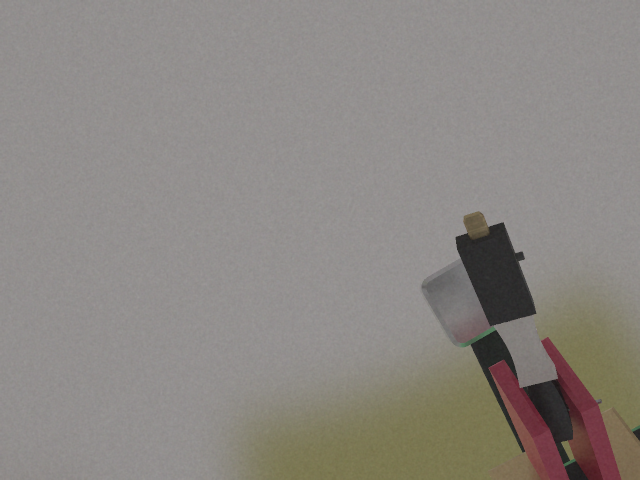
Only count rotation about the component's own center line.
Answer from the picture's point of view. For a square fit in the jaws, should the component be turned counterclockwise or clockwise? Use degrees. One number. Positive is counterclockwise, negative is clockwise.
18
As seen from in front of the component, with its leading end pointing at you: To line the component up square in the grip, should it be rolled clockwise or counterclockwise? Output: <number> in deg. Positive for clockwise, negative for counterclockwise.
-18
